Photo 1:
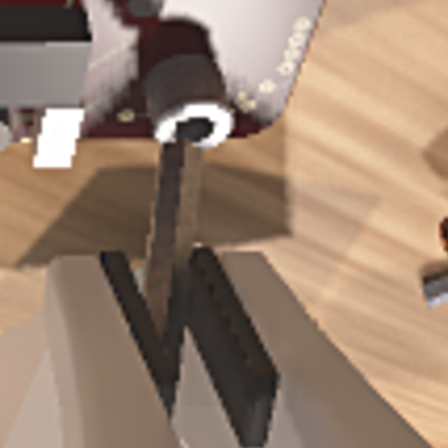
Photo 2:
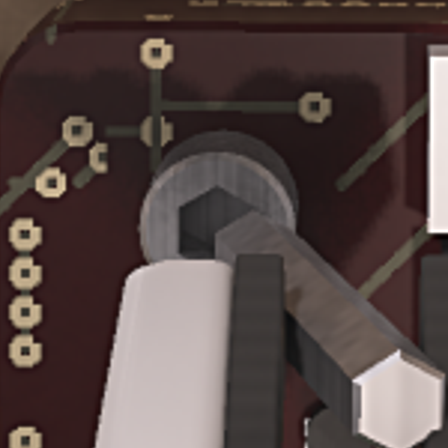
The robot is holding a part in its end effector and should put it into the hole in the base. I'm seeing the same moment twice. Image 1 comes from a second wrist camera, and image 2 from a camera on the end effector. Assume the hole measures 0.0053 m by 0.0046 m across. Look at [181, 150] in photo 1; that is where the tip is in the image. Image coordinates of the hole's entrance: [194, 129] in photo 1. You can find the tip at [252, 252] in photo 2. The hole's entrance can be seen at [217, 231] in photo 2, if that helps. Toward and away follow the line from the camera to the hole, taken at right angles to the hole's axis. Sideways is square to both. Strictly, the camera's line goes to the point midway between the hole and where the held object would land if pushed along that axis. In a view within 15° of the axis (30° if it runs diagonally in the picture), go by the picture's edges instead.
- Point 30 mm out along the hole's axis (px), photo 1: [245, 366]
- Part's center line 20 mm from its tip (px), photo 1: [164, 303]
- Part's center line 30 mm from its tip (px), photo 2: [395, 400]
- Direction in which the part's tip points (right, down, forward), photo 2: [-0.23, -0.07, 0.97]
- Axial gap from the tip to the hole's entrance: 3 mm
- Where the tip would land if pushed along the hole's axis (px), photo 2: [254, 239]
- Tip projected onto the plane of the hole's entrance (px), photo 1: [176, 127]
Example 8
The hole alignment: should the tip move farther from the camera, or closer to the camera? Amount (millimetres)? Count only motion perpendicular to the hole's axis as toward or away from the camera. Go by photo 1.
Farther, 1 mm
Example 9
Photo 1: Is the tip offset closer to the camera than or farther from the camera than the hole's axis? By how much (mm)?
Closer, 1 mm
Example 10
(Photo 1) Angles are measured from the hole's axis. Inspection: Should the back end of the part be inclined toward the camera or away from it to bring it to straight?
The back end should be inclined 5° away from the camera.
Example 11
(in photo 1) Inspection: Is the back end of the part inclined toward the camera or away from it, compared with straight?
The back end is inclined 5° toward the camera.
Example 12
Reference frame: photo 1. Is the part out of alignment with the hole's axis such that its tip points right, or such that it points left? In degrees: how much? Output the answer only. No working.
Right, 14°
